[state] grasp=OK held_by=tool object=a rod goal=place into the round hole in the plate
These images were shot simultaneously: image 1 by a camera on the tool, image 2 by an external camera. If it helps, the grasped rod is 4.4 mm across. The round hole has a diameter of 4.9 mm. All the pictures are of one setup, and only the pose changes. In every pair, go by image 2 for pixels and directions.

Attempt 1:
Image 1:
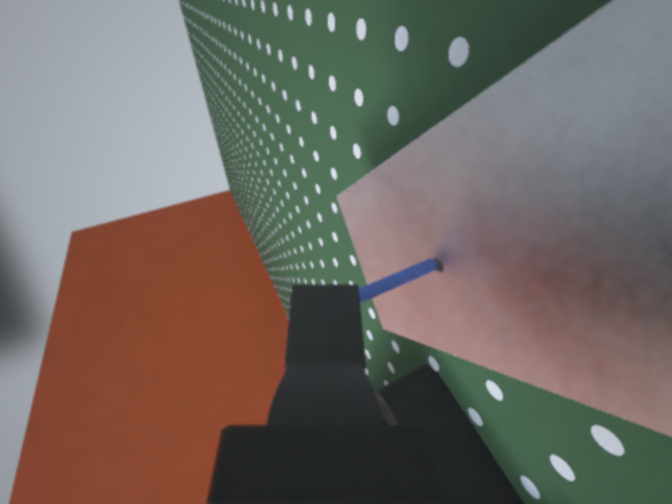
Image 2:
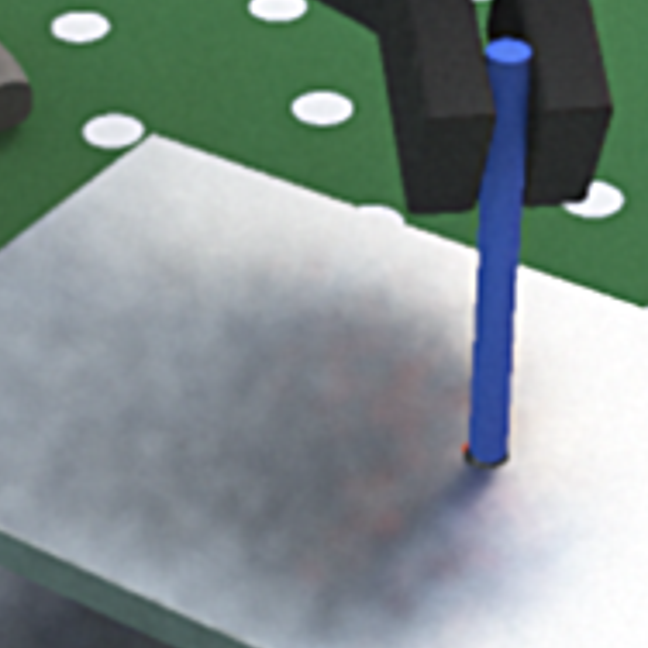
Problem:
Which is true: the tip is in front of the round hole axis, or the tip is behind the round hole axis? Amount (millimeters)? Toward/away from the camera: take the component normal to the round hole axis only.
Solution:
1 mm in front

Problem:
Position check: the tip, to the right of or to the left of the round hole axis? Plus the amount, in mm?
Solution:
0 mm

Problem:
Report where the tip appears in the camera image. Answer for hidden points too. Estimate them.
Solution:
[487, 458]

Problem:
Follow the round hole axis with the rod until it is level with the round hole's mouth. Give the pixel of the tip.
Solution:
[487, 459]

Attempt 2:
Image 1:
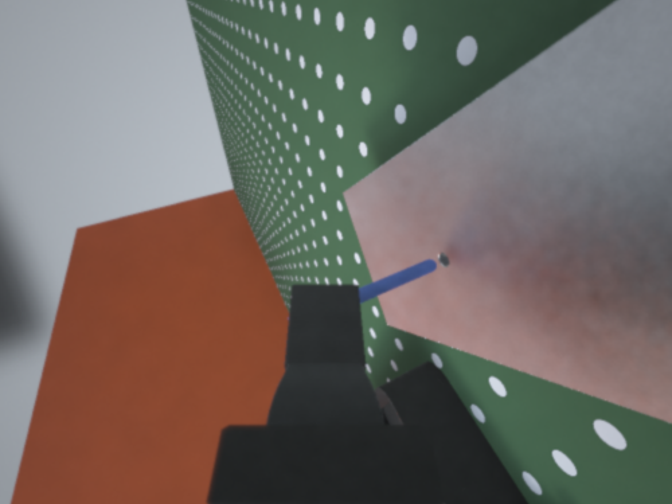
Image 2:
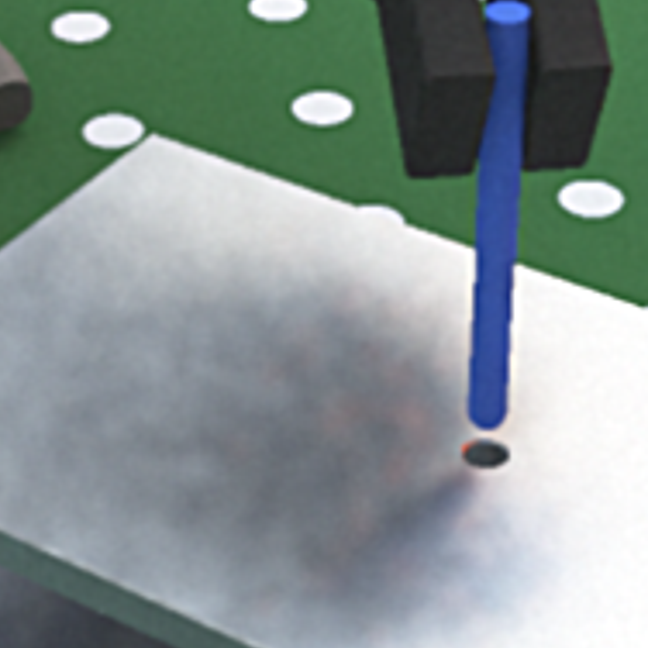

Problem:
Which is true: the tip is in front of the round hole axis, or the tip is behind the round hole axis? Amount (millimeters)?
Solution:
0 mm

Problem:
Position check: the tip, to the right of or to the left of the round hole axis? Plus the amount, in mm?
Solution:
0 mm

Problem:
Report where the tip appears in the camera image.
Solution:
[486, 426]

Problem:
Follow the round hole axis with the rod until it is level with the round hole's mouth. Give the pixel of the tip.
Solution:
[485, 453]

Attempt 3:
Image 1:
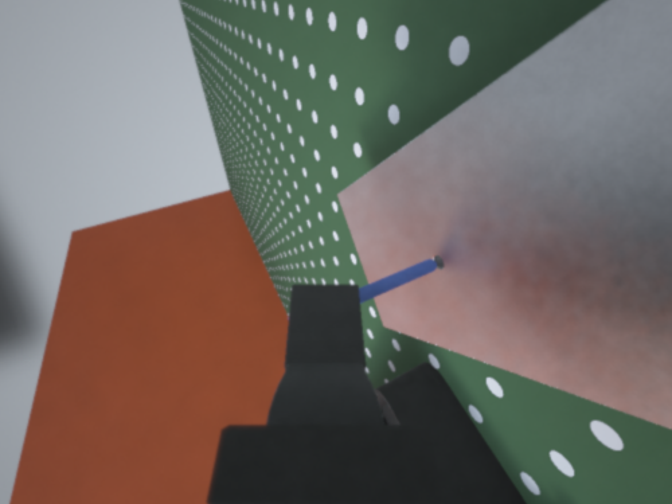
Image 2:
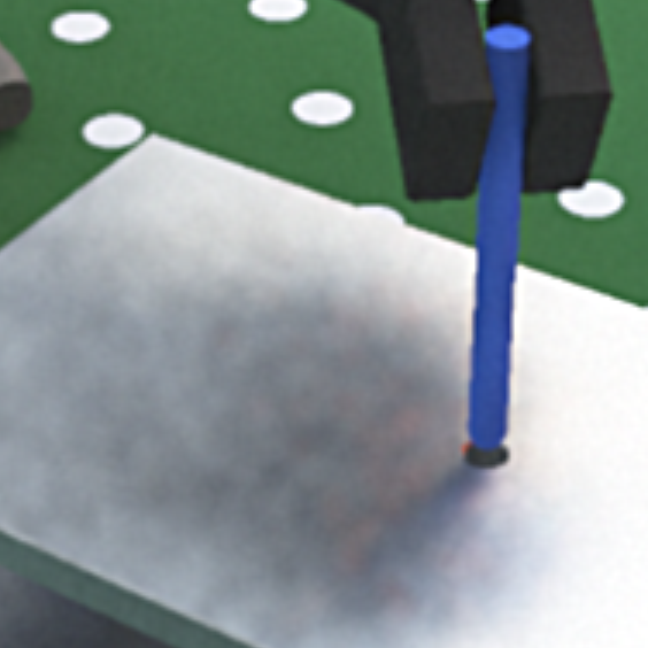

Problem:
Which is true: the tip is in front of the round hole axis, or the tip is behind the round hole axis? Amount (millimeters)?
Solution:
0 mm

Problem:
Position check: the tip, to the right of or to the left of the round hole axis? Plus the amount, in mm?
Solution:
0 mm

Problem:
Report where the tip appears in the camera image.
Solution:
[486, 444]

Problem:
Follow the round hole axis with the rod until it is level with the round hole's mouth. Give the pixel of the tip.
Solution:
[486, 453]

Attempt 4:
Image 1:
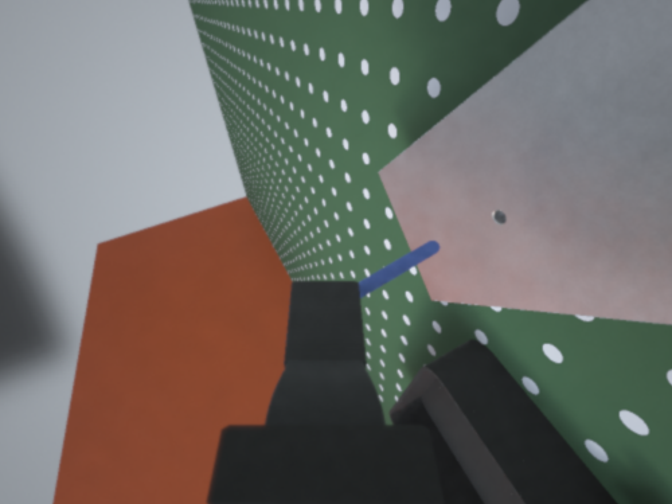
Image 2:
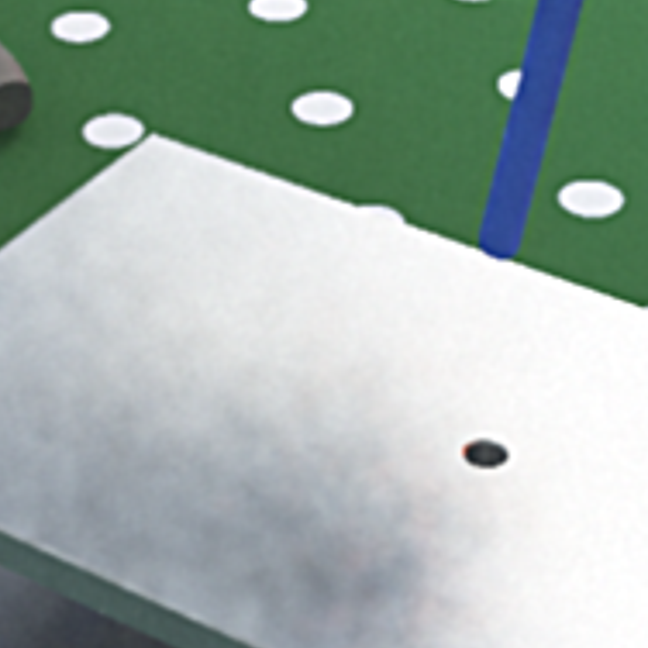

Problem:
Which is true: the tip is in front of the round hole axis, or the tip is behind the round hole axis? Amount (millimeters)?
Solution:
0 mm

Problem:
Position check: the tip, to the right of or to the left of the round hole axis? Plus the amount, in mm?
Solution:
0 mm

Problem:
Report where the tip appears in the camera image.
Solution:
[494, 257]

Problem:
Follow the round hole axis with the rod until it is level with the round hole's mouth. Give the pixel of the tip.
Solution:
[485, 454]
